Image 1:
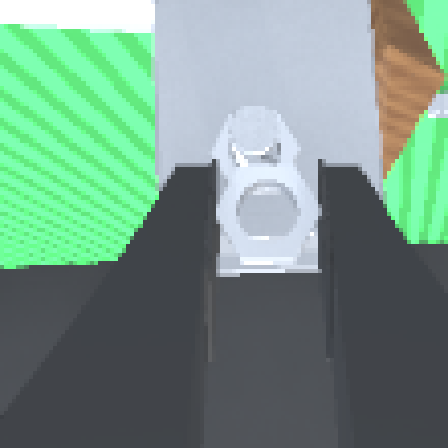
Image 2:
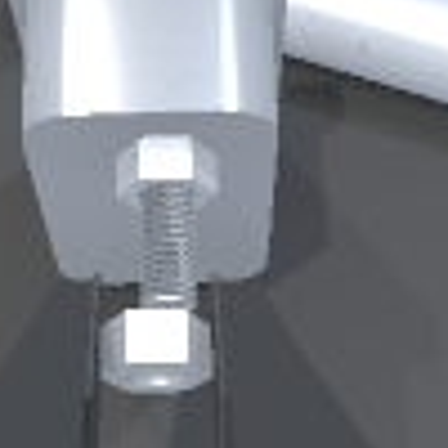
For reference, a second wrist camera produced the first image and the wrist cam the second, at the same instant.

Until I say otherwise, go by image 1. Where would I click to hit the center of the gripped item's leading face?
(267, 218)
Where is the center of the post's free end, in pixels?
(254, 128)
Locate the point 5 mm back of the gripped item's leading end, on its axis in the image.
(267, 211)
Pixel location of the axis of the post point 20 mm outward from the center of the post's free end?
(251, 86)
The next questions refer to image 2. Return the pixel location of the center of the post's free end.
(168, 307)
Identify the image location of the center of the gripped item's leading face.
(155, 325)
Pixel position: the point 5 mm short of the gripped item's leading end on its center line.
(156, 375)
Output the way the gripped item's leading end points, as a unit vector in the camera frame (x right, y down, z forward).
[0.00, -0.88, 0.47]
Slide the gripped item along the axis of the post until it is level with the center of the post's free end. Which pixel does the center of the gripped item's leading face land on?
(154, 271)
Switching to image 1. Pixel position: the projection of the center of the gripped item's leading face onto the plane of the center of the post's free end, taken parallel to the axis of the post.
(267, 224)
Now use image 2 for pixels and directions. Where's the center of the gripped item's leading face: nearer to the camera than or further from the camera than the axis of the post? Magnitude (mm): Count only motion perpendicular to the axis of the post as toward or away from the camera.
Nearer, 10.9 mm
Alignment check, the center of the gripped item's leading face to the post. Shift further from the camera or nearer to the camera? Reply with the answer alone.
Further
